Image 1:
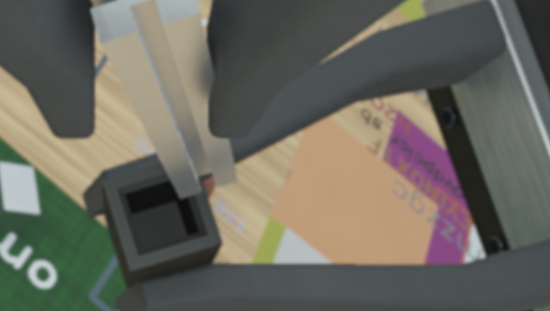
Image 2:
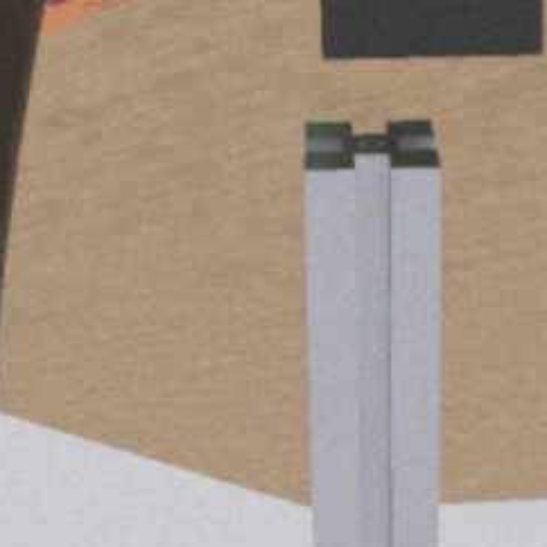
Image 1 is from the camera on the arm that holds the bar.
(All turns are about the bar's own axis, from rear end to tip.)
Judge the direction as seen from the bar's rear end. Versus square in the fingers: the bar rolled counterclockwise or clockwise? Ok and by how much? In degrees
Counterclockwise, 14.7°

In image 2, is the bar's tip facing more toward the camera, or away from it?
Toward

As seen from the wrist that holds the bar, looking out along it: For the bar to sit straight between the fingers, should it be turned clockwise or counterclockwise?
Clockwise

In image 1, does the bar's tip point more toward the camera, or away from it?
Away
